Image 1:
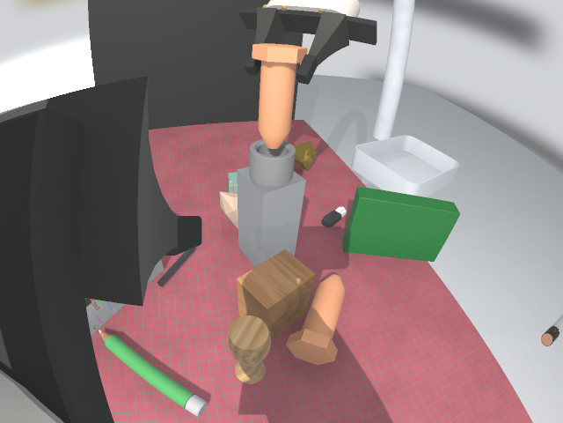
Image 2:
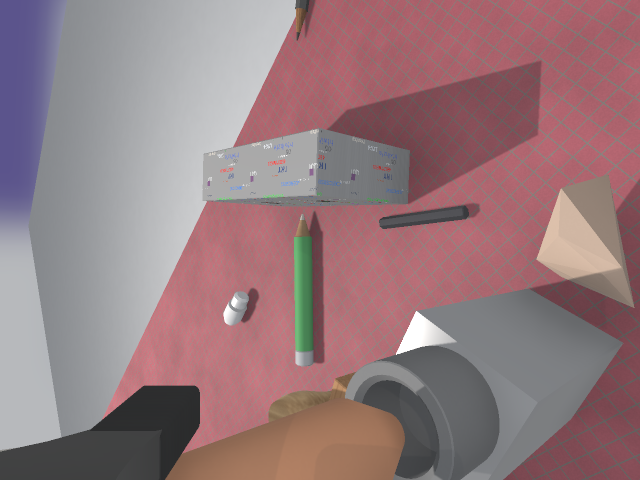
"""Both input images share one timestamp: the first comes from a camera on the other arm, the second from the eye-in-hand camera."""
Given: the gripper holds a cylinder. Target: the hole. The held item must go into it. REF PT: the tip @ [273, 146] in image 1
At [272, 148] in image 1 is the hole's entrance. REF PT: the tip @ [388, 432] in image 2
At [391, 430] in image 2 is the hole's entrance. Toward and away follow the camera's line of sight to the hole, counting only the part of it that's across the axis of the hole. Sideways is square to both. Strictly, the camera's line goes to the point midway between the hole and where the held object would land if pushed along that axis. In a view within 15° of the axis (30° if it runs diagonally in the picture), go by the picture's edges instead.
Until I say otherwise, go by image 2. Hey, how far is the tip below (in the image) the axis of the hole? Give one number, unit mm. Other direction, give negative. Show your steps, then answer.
Tip at [388, 432], hole at [391, 430]
Gap along the axis ≈ 1.6 mm
Pushed straight in, it lands at [391, 430]
Its miss has a component of 0.2 px down in the image
Scale that way ≈ 3.81 px/mm
Offset = 0.2 / 3.81 = 0.1 mm
=> 0.1

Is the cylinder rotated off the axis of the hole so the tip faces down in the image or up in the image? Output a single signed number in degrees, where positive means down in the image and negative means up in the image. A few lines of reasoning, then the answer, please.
Tip at [388, 432]
30 mm back along its center line: [311, 470]
If it were straight, that would be at [310, 471]
The difference has a component of 0.0 px up in the image
At about 4.66 px/mm, that's 0.0 / 4.66 = 0.0 mm
Its tail end leans asin(0.0 / 30) = 0° that way
=> 0
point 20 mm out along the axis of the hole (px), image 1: [274, 126]
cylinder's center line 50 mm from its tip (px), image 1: [277, 89]
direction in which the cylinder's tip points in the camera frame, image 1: [-0.08, 0.79, 0.61]
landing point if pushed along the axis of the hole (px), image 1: [272, 147]
